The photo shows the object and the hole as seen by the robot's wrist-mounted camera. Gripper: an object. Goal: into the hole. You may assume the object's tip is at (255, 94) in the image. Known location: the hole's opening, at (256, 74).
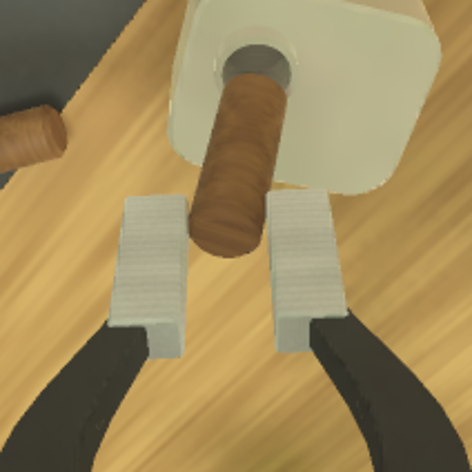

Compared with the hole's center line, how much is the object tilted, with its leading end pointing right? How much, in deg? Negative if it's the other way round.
11
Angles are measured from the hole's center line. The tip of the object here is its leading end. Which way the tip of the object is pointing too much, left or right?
It points too much to the right.
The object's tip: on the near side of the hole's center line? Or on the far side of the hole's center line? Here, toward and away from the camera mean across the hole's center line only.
far side
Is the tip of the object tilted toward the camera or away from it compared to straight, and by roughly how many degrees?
Toward the camera, 11°
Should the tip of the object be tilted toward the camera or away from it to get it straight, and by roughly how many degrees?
Away from the camera, 11°
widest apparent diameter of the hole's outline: 69 px
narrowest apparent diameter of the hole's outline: 60 px
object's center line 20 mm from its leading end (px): (238, 167)
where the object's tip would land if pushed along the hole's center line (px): (255, 84)
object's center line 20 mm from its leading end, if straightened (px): (259, 151)
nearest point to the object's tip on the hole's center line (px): (257, 84)
